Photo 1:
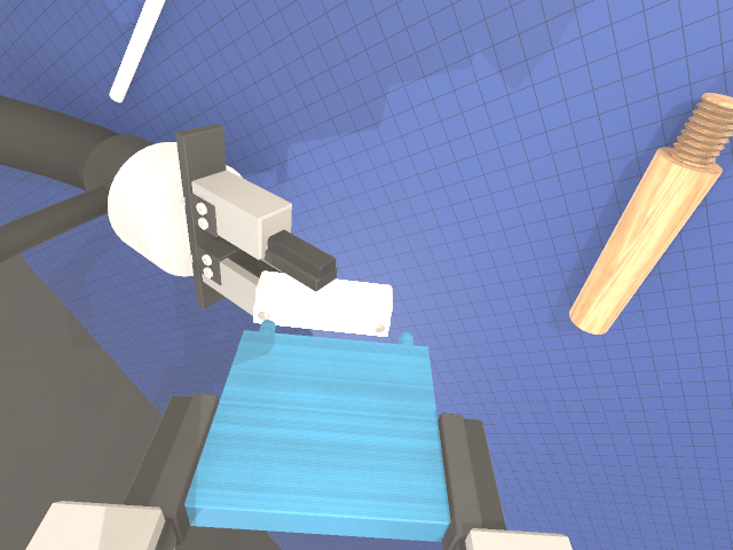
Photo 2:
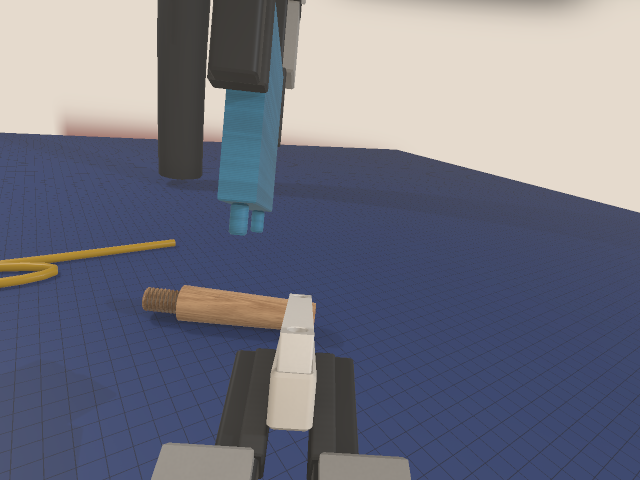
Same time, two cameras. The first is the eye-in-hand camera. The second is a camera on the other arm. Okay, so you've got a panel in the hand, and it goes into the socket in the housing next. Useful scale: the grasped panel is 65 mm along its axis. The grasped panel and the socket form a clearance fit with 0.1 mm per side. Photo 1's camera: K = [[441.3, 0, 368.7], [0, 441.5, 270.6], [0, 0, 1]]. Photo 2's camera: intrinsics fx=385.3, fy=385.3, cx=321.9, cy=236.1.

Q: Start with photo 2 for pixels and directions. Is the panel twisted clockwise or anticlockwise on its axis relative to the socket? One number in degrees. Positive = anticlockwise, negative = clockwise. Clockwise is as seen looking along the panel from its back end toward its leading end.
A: +1.2
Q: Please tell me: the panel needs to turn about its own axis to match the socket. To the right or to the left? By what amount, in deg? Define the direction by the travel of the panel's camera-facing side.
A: Left, 1.2°
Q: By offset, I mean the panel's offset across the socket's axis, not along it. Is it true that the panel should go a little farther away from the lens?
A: No
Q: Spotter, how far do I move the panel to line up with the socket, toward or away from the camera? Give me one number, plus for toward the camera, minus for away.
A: +8 mm
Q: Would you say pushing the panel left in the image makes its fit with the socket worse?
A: Yes
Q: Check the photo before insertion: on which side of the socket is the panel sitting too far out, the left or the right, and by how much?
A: The left, 18 mm
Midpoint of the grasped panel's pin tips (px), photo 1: (337, 330)
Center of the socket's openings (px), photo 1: (321, 322)
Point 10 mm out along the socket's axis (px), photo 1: (319, 339)
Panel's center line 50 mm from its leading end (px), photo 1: (324, 465)
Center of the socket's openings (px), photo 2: (299, 309)
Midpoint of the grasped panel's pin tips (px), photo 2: (248, 233)
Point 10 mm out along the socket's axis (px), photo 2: (302, 278)
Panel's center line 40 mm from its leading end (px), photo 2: (258, 113)
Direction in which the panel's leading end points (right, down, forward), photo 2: [-0.09, 1.00, 0.02]
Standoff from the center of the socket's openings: 23 mm
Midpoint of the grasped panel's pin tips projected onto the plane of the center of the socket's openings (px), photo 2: (243, 301)
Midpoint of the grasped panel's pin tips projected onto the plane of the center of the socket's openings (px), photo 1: (342, 289)
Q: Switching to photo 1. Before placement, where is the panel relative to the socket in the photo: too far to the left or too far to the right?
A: It's too far to the right.
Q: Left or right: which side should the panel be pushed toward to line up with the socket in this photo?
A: left
